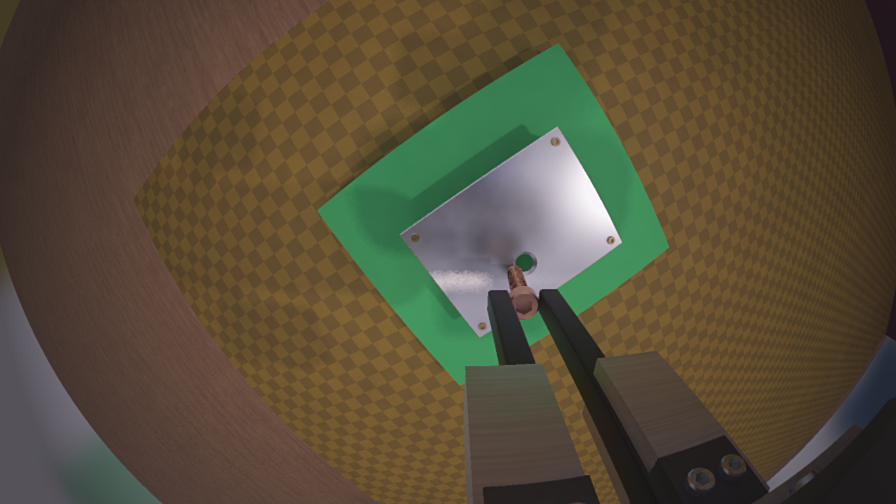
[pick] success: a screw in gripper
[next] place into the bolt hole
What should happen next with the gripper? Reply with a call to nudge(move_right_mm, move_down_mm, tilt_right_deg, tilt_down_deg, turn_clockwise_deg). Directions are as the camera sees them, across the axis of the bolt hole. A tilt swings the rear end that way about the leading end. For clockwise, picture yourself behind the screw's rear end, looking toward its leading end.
nudge(5.3, -4.3, 5, 0, 0)
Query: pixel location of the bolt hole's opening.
(525, 263)
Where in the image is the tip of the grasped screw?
(514, 272)
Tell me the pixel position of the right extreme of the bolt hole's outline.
(534, 263)
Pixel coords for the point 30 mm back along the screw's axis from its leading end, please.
(521, 296)
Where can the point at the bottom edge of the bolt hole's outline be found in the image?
(524, 272)
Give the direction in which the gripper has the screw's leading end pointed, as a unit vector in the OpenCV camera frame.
[0.09, -0.24, 0.97]
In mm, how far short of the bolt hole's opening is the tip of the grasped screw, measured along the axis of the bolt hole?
1 mm
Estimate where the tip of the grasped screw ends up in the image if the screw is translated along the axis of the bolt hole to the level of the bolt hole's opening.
(514, 272)
